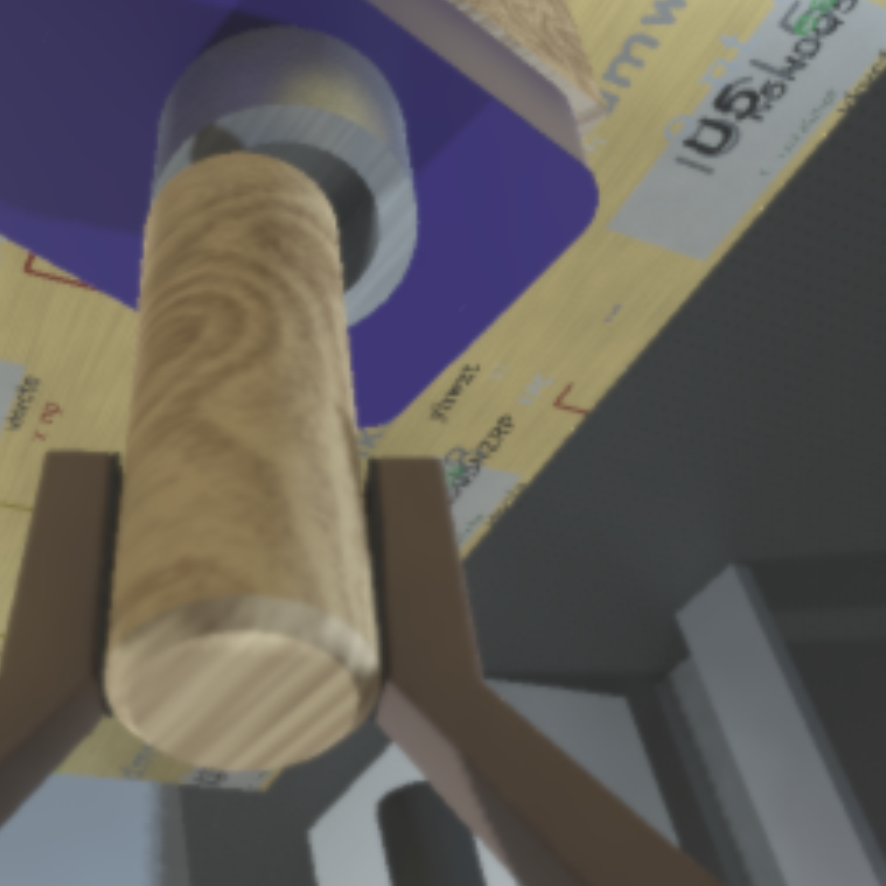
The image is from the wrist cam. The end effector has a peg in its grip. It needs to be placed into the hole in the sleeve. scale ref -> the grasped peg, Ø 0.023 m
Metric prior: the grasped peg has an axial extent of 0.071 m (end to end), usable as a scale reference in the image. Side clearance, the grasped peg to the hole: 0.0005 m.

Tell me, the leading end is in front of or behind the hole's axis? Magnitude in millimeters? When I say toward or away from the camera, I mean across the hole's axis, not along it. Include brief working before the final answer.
Leading end at (241, 232), hole at (283, 232)
Gap along the axis ≈ 3.7 mm
Pushed straight in, it lands at (241, 216)
Its miss has a component of 15.6 px toward the viewer
Scale that way ≈ 7.2 px/mm
Offset = 15.6 / 7.2 = 2.2 mm
=> 2.2 mm in front
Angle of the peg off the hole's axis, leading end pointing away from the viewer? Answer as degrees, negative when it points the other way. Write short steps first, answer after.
Leading end at (241, 232)
50 mm back along its center line: (242, 525)
If it were straight, that would be at (235, 525)
The difference has a component of 0.1 px toward the viewer
At about 7.56 px/mm, that's 0.1 / 7.56 = 0.0 mm
Its tail end leans asin(0.0 / 50) = 0° that way
=> 0
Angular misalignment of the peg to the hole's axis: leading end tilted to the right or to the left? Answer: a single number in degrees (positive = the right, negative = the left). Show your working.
Leading end at (241, 232)
50 mm back along its center line: (242, 525)
If it were straight, that would be at (235, 525)
The difference has a component of 7.7 px to the right
At about 10.66 px/mm, that's 7.7 / 10.66 = 0.7 mm
Its tail end leans asin(0.7 / 50) = 1° that way, so its leading end points to the left
=> -1
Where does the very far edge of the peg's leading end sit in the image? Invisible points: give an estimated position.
(242, 299)
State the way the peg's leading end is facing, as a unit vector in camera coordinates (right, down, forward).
[-0.02, -0.74, 0.67]
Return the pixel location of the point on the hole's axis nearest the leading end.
(283, 248)
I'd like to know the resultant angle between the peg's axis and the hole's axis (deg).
1
